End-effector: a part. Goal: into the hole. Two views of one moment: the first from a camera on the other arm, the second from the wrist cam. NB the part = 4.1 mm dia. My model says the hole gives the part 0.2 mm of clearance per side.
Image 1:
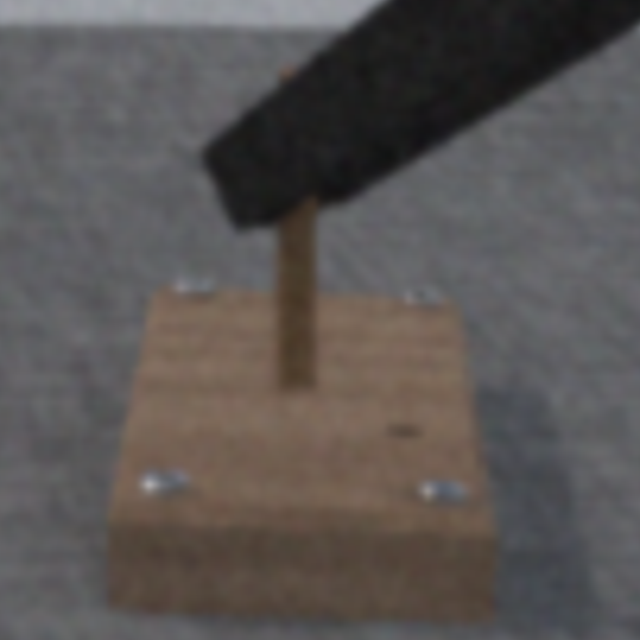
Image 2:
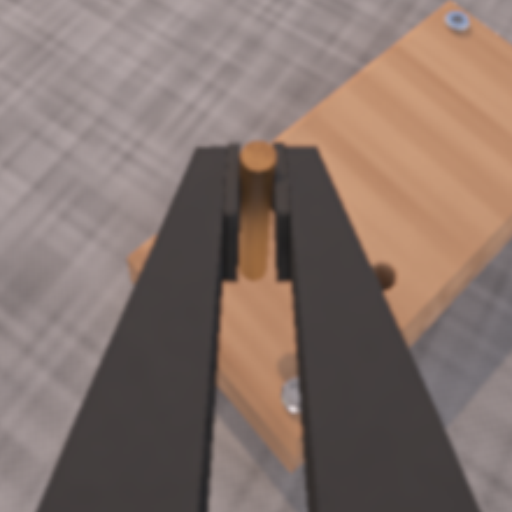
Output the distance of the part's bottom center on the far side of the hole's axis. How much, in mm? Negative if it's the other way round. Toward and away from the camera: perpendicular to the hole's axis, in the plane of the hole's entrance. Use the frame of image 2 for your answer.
-8.9
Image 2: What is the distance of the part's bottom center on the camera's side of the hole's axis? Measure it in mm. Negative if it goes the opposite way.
+8.9
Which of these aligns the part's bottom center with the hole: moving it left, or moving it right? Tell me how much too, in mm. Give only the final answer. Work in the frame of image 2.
Right, 19.4 mm
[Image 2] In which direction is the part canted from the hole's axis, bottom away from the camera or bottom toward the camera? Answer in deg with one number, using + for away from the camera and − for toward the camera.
0
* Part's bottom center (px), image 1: (295, 384)
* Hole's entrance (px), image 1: (403, 431)
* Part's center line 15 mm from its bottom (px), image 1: (296, 240)
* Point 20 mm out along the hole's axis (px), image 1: (410, 252)
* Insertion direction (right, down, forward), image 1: [-0.07, 0.90, 0.43]
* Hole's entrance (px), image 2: (383, 276)
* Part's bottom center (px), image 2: (253, 267)
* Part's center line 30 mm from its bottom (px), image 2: (258, 163)
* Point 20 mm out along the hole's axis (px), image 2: (405, 219)
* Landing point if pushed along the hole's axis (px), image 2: (251, 294)
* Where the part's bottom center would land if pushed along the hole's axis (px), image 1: (292, 479)
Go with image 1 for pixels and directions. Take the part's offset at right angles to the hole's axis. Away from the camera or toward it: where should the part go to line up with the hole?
Away from it
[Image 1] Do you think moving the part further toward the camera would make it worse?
Yes
